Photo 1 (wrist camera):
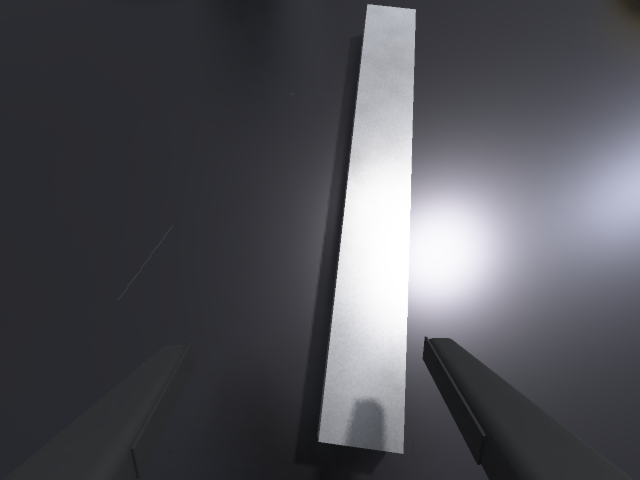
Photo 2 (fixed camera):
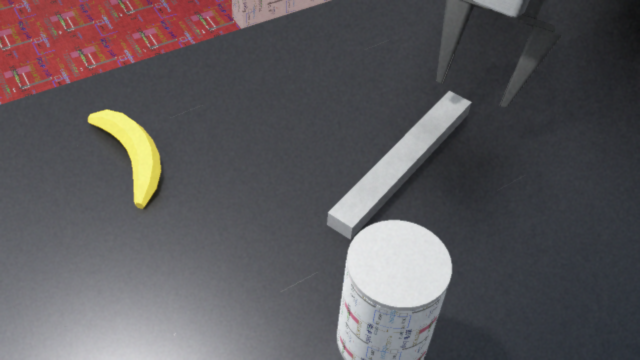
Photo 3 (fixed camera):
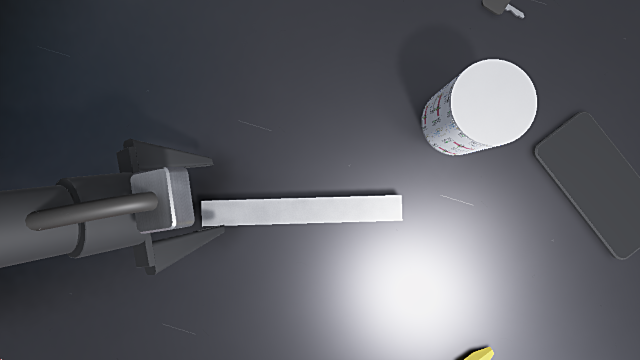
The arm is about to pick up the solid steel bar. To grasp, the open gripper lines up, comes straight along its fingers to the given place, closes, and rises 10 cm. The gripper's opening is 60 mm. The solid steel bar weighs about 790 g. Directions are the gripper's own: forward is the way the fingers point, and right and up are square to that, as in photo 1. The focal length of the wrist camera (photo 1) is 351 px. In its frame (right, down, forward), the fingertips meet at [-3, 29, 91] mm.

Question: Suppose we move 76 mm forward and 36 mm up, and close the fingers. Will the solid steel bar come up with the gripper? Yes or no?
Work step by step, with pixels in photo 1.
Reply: Open fingertips: [238, 177] and [375, 175]
Their height above the table: 14 mm
Way in: a finger hits the solid steel bar at [379, 185].
Answer: No

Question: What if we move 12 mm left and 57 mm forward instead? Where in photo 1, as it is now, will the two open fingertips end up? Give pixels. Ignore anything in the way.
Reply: [205, 271] and [350, 268]

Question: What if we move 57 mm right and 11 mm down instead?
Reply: [408, 381] and [621, 374]
